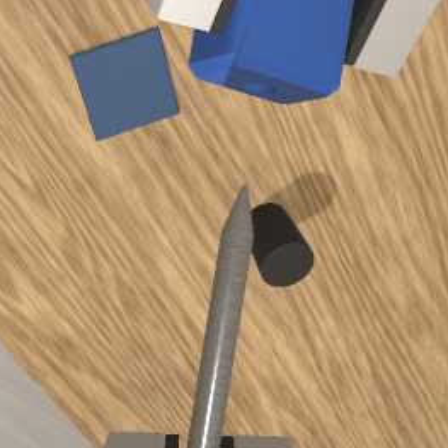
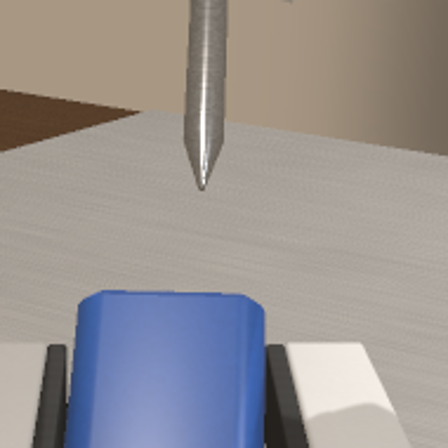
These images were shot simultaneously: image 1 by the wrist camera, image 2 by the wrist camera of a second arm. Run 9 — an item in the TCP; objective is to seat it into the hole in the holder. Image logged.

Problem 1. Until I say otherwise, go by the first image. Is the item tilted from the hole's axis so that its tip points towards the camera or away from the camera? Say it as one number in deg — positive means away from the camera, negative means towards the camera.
0

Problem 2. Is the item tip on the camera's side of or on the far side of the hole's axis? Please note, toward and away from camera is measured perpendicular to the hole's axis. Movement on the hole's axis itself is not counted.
Camera's side

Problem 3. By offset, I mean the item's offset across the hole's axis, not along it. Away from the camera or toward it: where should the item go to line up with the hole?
Away from it
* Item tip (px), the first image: [245, 184]
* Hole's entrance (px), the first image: [259, 88]
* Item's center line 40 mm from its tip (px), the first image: [204, 439]
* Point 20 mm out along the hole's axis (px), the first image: [240, 210]
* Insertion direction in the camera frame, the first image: [0.16, -0.99, 0.01]
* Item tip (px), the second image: [201, 188]
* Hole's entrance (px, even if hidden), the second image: [169, 328]
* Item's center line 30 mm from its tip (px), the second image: [208, 12]
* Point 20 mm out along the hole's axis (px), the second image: [177, 194]
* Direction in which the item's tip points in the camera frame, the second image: [-0.06, 0.79, -0.61]
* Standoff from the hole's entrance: 17 mm
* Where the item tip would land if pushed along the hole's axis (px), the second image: [196, 303]
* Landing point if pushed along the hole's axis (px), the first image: [262, 78]

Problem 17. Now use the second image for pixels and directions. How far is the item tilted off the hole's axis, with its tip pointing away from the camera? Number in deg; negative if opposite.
0
